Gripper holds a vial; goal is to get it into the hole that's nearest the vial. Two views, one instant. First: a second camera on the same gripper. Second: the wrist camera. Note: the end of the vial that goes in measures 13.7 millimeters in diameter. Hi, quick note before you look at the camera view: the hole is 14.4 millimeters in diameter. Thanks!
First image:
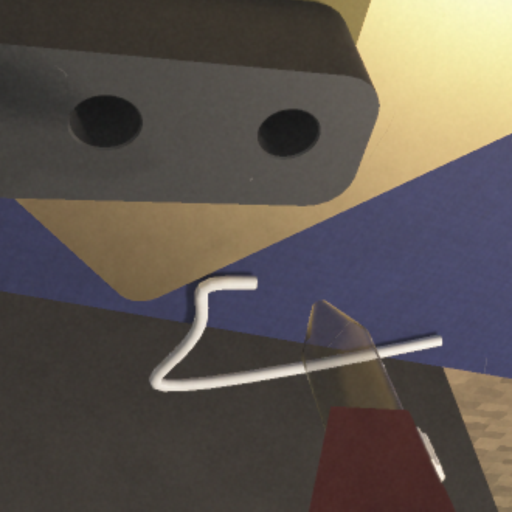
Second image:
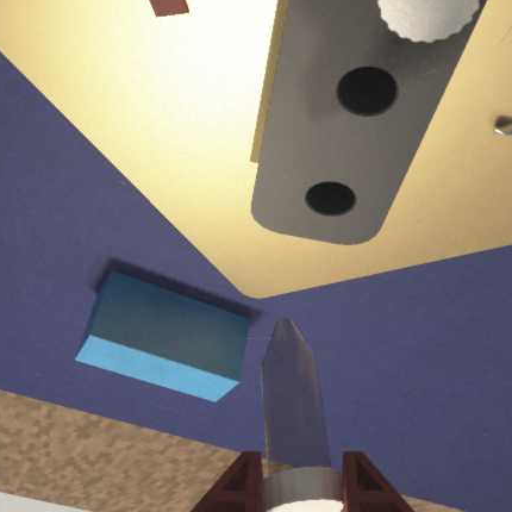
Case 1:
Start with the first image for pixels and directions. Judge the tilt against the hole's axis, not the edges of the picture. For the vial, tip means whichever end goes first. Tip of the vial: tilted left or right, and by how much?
Left by 4°
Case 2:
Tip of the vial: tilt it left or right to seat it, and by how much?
Right by 4°
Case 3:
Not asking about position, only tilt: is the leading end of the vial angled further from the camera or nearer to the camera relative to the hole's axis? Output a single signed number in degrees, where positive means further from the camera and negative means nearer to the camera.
10
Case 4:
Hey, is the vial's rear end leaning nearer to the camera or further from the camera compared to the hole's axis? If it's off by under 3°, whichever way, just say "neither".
Nearer
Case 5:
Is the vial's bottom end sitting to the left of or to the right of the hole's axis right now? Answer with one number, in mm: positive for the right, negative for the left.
-3.4
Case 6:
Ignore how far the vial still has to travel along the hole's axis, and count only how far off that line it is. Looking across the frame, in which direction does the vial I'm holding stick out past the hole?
To the left.
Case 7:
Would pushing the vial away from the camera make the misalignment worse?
Yes
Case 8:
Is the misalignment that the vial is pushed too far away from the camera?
Yes
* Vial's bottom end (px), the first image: x=320, y=306
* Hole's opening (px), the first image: x=288, y=134
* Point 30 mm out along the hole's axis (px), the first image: x=315, y=228
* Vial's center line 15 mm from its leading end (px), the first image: x=340, y=359
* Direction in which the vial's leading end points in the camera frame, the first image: [-0.30, -0.48, 0.82]
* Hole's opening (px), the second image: x=330, y=199
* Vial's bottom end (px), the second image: x=284, y=320
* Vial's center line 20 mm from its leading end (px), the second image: x=292, y=397
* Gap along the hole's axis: 42.8 mm
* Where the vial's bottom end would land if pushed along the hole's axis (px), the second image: x=299, y=194
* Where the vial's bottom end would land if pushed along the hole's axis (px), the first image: x=281, y=165
